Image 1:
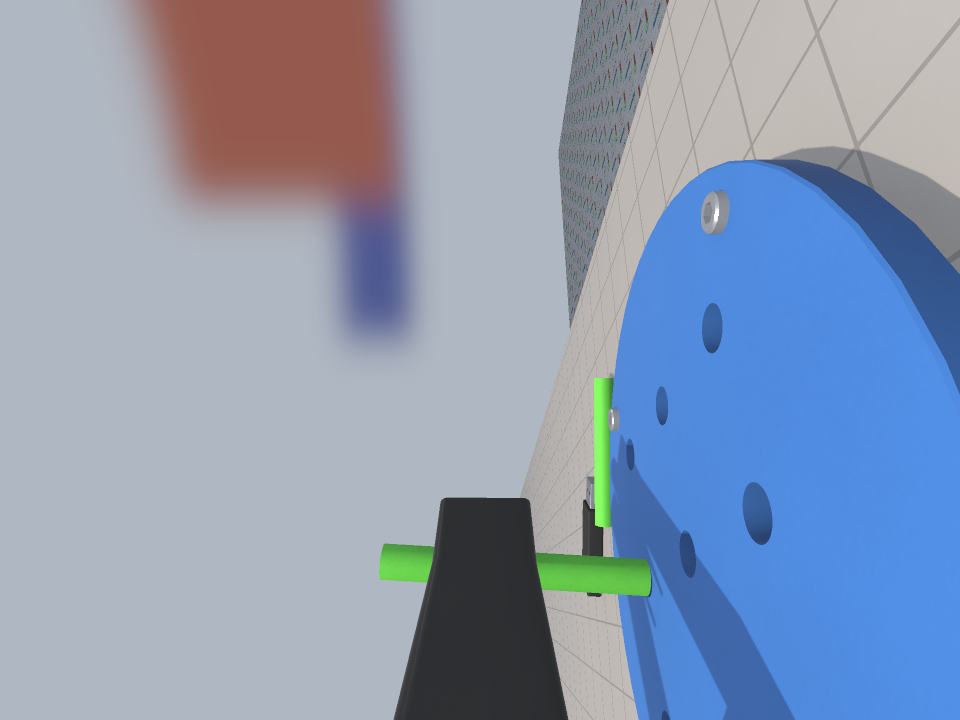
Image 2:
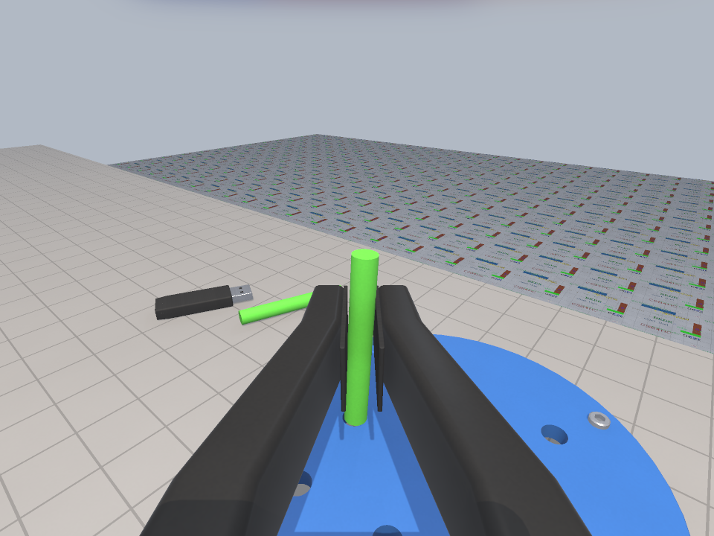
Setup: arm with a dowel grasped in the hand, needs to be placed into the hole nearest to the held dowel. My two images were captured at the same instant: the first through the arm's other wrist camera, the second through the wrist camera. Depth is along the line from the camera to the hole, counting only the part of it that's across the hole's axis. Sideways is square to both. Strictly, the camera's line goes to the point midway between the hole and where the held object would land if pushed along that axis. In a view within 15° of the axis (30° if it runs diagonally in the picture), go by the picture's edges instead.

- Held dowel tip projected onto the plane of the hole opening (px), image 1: (647, 577)
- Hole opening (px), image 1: (646, 577)

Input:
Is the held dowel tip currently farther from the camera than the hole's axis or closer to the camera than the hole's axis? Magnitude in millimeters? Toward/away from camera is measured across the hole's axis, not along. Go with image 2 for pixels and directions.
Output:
0.3 mm closer
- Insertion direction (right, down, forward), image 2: [0.00, 0.90, 0.43]

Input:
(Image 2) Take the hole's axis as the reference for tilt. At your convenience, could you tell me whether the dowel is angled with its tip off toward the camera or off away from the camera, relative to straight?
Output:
Toward

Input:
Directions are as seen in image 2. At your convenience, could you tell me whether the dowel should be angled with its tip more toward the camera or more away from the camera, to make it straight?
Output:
Away

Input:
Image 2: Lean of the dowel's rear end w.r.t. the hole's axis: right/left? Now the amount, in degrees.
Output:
3° right

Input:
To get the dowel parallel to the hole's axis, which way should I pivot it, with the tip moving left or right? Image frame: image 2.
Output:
Right
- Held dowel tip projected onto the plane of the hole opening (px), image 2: (355, 417)
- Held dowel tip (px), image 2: (355, 417)
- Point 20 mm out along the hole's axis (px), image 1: (561, 577)
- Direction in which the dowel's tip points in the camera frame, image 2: [-0.05, 0.91, 0.41]
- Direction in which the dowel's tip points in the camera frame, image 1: [1.00, 0.05, -0.02]
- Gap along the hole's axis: 0.4 mm
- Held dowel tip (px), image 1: (645, 577)
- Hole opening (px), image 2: (354, 417)
